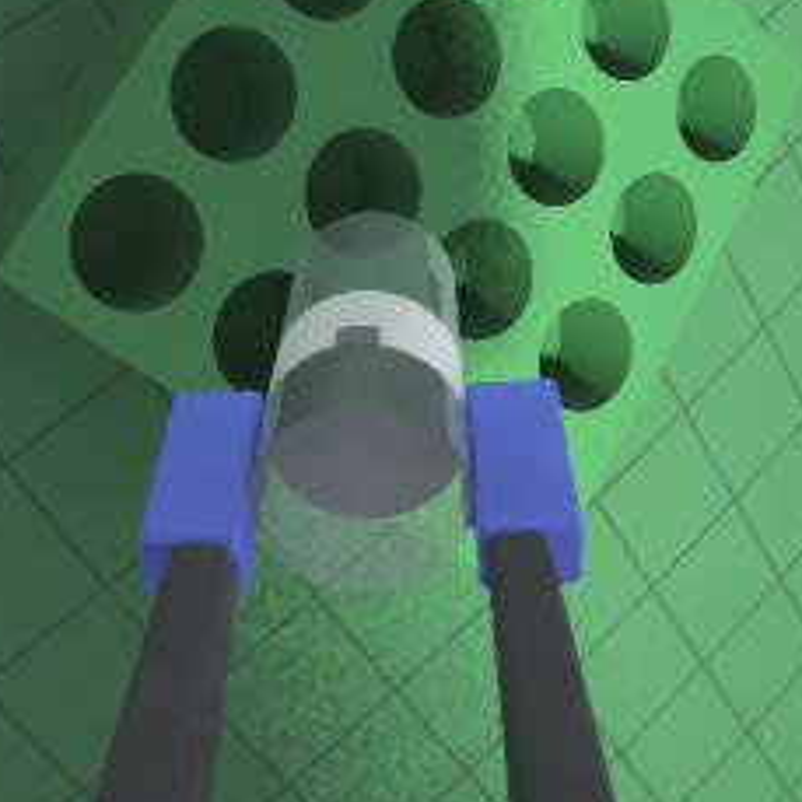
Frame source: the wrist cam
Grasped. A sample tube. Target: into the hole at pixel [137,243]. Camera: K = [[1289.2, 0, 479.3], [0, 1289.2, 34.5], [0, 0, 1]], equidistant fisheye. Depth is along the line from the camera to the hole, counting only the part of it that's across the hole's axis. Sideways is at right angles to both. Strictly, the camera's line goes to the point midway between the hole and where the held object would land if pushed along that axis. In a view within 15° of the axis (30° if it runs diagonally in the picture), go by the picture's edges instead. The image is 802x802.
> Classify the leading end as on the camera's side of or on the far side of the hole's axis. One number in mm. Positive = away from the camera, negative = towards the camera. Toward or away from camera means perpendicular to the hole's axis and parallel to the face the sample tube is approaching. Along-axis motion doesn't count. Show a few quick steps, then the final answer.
Leading end at (374, 283), hole at (137, 243)
Gap along the axis ≈ 47.5 mm
Pushed straight in, it lands at (244, 248)
Its miss has a component of 103.9 px away from the camera
Scale that way ≈ 5.73 px/mm
Offset = 103.9 / 5.73 = 18.1 mm
Answer: 18.1
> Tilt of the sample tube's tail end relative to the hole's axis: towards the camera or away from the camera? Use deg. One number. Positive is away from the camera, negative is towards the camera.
-23
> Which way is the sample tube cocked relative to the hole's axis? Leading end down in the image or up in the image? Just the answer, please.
Up
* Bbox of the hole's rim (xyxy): [69, 172, 203, 312]
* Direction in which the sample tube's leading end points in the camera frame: [-0.05, -0.20, 0.98]
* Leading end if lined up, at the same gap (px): (244, 280)
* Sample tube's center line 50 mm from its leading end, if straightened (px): (602, 341)
